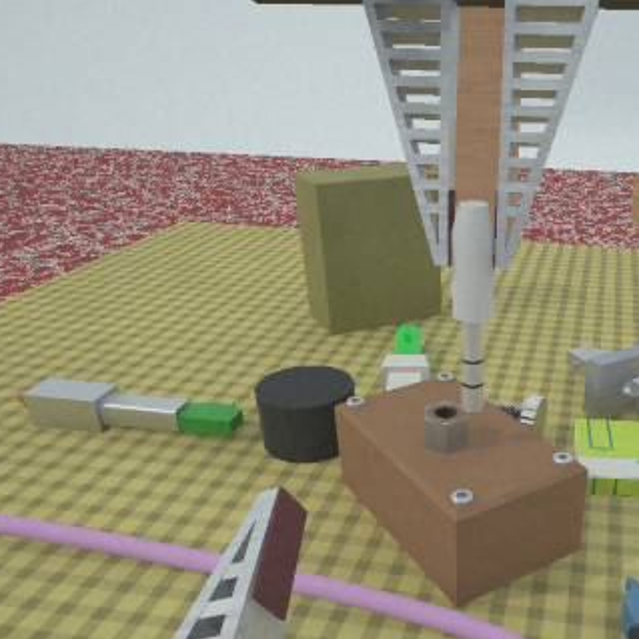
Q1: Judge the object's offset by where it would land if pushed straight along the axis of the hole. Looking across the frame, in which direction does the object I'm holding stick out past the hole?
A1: To the right.
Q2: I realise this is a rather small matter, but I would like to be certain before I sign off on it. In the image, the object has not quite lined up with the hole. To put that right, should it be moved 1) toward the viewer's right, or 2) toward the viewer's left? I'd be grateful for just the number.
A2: 2
